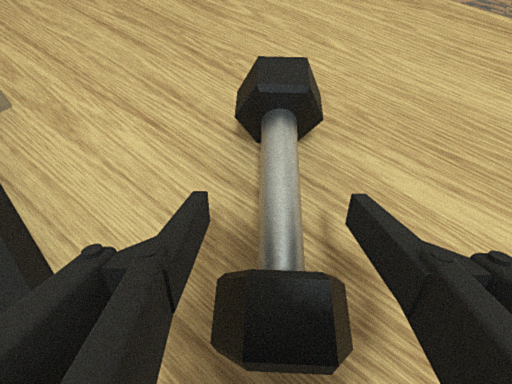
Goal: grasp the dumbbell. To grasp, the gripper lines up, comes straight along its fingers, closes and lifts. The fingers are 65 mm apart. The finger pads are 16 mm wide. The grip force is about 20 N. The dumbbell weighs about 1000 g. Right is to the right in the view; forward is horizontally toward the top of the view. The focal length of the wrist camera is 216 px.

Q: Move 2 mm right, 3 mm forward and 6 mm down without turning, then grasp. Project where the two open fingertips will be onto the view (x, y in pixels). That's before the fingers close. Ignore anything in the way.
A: (215, 206) and (345, 208)

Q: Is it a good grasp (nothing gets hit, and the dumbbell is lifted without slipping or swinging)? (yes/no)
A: no

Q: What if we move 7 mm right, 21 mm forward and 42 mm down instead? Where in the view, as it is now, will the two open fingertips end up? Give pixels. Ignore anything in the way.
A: (233, 201) and (328, 202)

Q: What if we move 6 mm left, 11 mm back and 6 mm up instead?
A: (188, 227) and (343, 229)

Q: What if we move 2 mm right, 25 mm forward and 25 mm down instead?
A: (224, 184) and (329, 186)

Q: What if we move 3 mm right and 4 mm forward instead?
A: (215, 198) and (351, 200)
